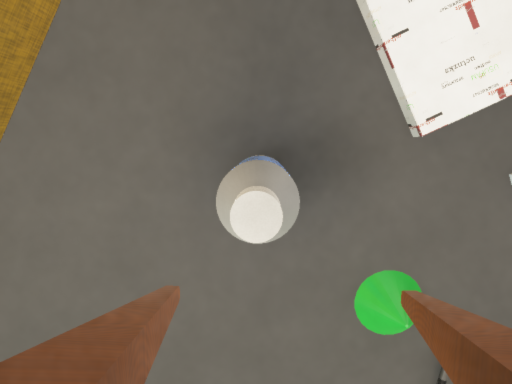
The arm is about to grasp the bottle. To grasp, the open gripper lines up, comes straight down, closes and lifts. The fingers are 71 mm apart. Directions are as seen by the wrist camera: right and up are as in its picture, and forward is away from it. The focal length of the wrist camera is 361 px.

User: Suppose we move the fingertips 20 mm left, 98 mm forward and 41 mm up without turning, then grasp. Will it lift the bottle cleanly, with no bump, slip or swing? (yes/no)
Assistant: no

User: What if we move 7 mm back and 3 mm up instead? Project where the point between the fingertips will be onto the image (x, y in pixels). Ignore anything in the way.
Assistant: [291, 290]

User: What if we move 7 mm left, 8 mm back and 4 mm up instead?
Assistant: [269, 289]
